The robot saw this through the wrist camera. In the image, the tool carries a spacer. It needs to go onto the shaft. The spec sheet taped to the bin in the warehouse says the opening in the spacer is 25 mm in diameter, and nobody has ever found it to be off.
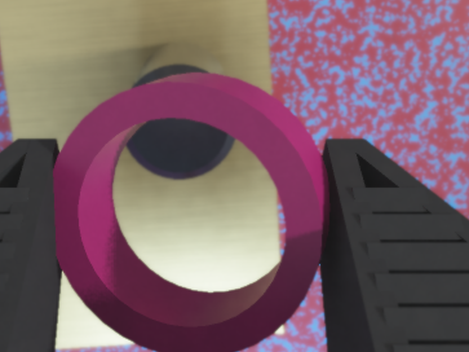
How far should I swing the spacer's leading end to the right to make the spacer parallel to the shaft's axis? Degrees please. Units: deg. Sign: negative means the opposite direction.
-16

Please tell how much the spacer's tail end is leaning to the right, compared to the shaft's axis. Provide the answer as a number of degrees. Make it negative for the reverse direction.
-16

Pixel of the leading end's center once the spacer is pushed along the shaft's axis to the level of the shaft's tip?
[198, 122]

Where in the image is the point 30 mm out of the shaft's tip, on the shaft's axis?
[176, 162]

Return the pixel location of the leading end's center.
[202, 200]

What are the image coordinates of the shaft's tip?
[179, 124]

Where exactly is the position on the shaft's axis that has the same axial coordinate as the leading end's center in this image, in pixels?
[172, 204]

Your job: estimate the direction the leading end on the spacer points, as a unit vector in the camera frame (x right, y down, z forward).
[0.28, -0.20, 0.94]

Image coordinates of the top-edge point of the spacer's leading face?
[204, 72]
